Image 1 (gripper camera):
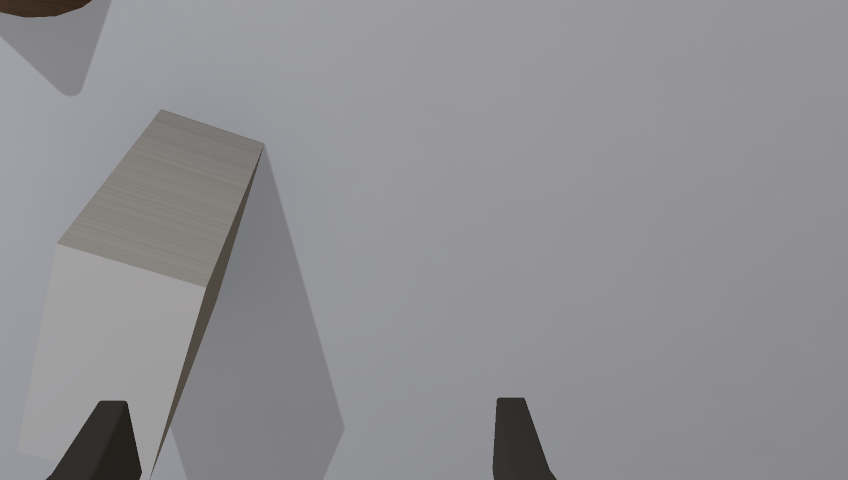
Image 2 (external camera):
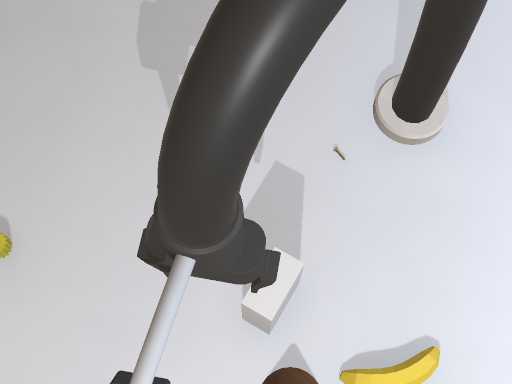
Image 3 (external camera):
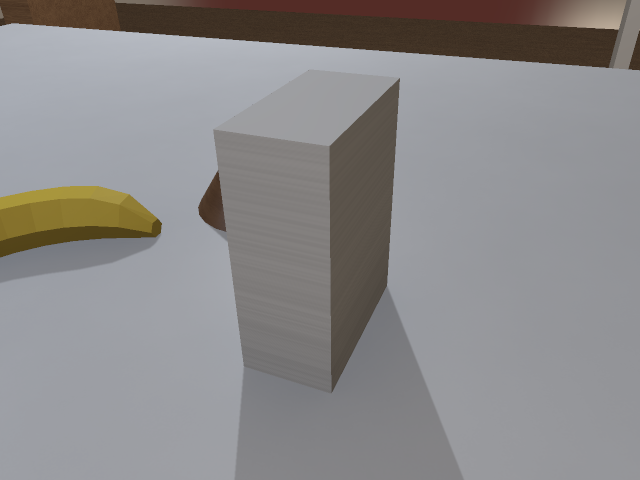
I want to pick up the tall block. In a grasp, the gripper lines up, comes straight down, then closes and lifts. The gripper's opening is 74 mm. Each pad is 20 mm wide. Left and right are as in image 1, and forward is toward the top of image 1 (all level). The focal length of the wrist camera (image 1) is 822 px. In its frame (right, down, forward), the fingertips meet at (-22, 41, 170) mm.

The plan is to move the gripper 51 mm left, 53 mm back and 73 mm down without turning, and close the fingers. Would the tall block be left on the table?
Yes

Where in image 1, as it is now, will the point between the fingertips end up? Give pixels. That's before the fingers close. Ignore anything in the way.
(184, 409)

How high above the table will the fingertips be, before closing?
53 mm
